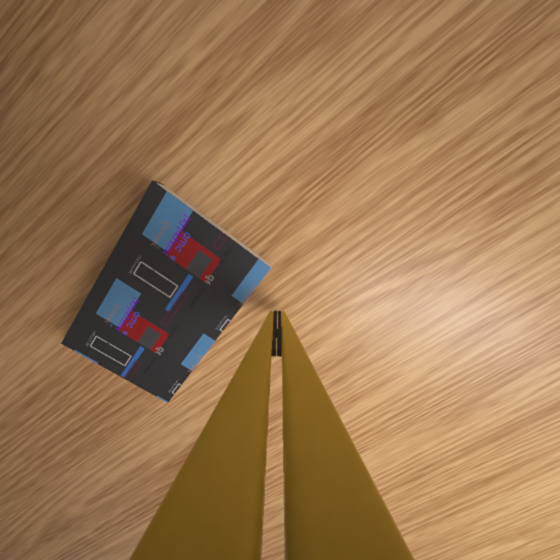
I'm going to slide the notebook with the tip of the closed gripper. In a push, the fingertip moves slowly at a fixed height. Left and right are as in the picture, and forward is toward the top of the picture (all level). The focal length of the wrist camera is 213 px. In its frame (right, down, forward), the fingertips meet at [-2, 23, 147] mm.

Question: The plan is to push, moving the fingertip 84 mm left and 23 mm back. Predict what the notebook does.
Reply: It slides, and turns clockwise by about 20° (seen from above).

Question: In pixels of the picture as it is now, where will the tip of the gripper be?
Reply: [160, 342]

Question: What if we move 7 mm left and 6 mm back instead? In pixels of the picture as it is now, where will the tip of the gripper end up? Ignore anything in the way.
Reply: [267, 320]

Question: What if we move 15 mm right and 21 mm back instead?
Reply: [298, 340]

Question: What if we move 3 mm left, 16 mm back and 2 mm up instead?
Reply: [273, 335]

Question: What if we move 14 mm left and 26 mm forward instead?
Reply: [256, 276]
